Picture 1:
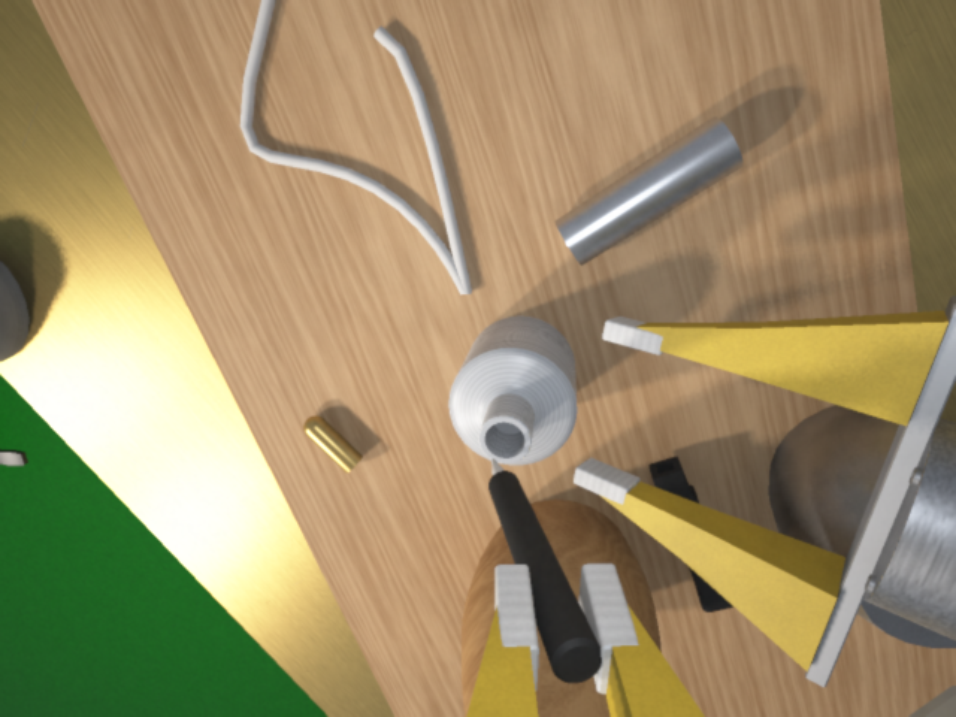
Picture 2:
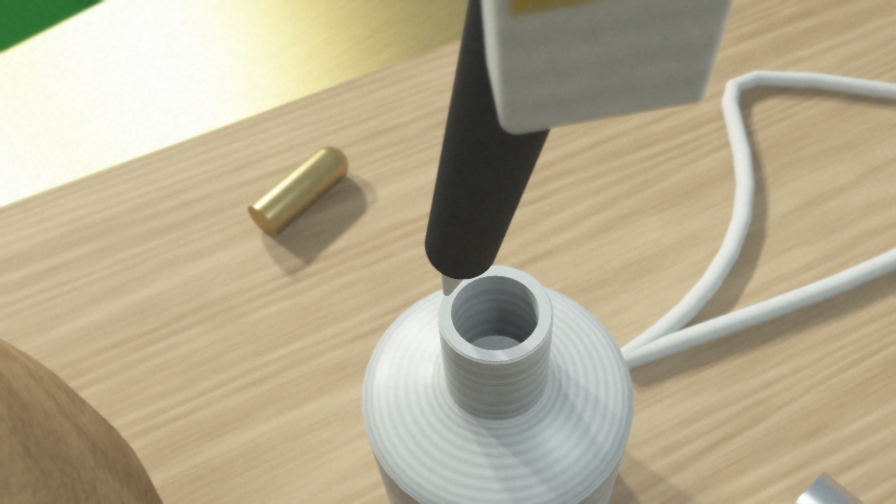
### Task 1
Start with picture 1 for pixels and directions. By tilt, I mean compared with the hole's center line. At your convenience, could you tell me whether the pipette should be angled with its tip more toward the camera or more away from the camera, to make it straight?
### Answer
Toward
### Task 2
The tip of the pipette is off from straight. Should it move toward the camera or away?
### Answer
toward
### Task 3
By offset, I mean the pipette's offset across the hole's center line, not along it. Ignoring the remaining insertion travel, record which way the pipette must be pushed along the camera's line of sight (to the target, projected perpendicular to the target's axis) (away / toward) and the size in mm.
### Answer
Toward, 8.0 mm
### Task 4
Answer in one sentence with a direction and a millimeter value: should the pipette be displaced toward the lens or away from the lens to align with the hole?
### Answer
It should be displaced 8.0 mm toward the lens.
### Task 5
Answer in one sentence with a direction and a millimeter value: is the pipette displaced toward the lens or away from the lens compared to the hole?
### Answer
It is displaced 8.0 mm away from the lens.
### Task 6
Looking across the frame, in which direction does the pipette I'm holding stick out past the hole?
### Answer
To the left.
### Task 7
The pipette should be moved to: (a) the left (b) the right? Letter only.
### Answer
b
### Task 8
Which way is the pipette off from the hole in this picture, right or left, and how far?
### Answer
Left, 2.4 mm
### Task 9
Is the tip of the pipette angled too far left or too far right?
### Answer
Too far left
